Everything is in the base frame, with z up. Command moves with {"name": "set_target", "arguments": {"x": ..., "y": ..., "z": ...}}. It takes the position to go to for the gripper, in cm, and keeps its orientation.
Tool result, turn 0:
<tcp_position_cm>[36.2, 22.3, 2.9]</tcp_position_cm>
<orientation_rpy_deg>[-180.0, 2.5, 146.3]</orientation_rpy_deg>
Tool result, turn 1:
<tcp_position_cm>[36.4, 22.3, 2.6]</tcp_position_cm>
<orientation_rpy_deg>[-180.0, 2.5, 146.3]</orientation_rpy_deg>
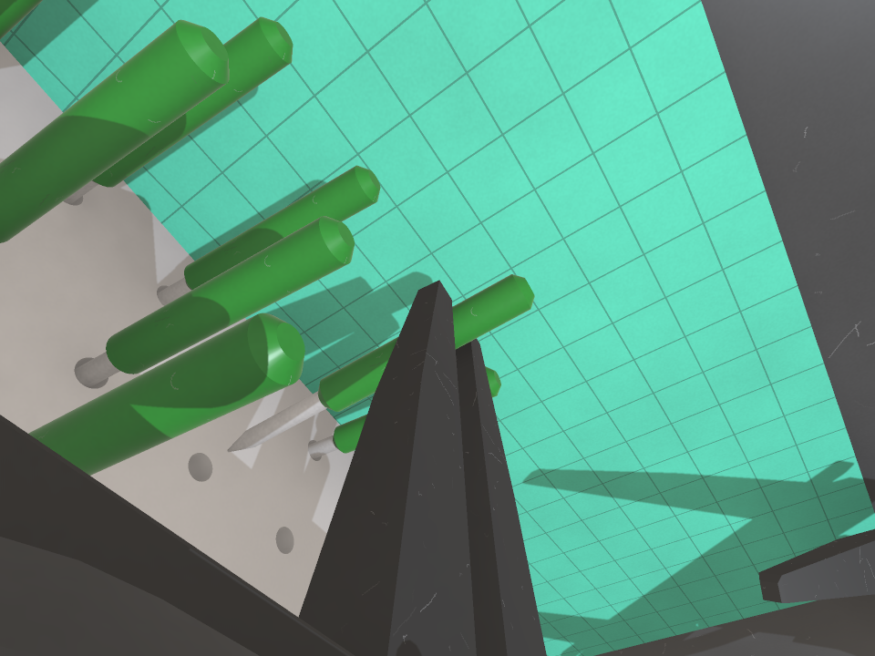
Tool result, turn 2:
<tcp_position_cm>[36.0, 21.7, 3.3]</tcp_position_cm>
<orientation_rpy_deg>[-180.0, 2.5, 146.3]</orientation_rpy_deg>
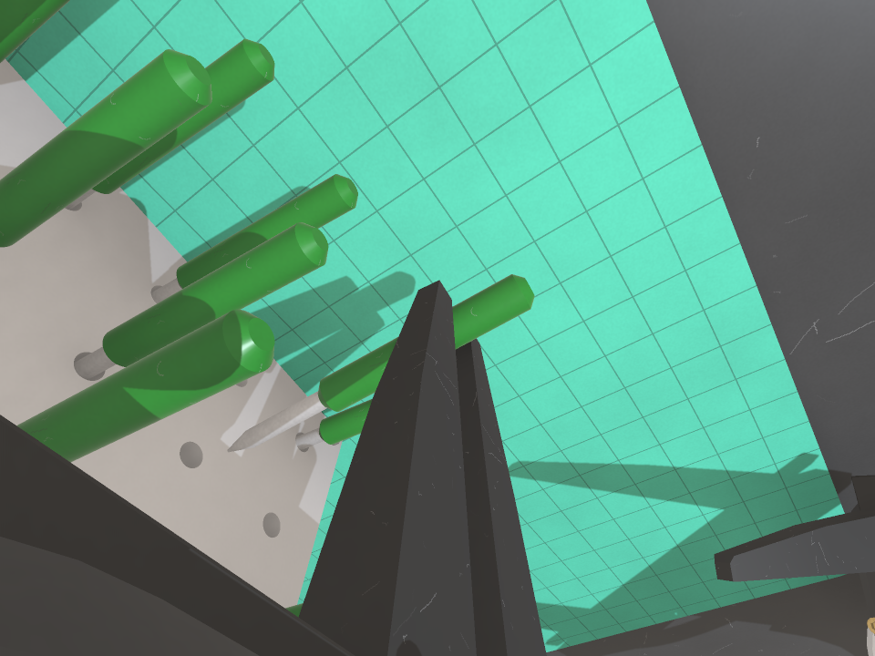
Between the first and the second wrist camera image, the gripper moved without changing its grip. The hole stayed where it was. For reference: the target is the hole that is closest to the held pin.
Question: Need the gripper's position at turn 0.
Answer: [36.2, 22.3, 2.9]

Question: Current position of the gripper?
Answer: [36.0, 21.7, 3.3]

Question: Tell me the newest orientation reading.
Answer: [-180.0, 2.5, 146.3]
